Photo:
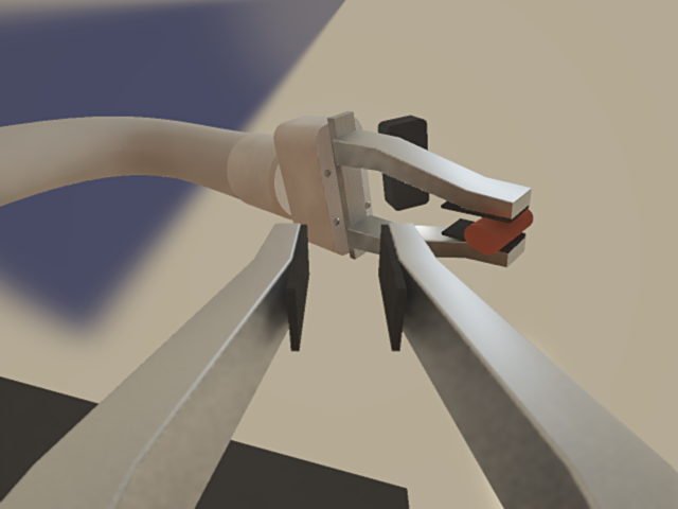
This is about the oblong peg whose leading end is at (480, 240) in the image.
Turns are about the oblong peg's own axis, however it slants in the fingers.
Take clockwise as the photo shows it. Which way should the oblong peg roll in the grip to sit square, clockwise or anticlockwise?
Anticlockwise
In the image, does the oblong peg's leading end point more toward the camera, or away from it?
Toward
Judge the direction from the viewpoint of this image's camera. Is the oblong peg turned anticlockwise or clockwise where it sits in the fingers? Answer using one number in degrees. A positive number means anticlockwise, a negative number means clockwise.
-18
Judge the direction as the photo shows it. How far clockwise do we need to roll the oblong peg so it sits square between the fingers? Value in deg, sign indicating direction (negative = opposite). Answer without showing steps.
-18
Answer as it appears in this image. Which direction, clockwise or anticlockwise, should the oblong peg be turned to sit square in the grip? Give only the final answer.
Anticlockwise
